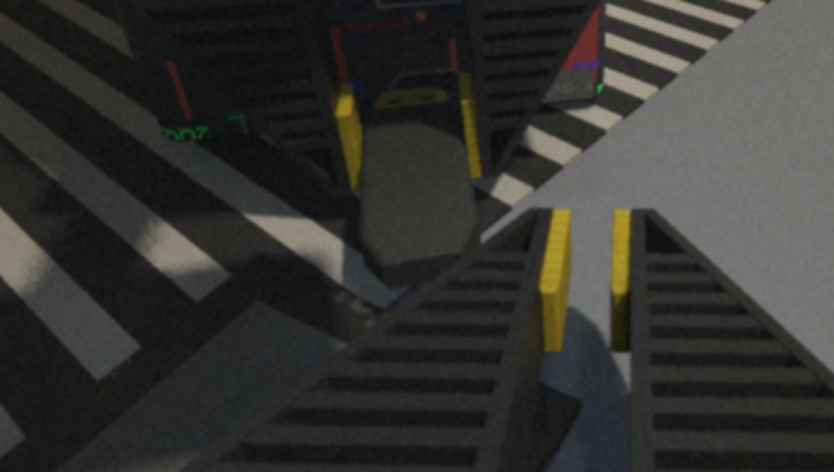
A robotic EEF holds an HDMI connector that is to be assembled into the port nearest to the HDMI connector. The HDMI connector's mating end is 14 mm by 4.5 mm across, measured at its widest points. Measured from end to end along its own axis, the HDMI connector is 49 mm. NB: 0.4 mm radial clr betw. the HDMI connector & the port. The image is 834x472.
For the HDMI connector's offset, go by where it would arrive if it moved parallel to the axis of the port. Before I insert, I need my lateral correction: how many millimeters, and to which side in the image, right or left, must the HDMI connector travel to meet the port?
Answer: 3.7 mm, right
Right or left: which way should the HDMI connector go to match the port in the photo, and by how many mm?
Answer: Right, 3.7 mm
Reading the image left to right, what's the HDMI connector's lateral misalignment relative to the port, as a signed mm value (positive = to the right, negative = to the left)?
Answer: -3.7 mm
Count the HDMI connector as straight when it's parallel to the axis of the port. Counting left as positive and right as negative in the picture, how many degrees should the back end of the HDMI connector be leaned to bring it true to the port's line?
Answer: 2°
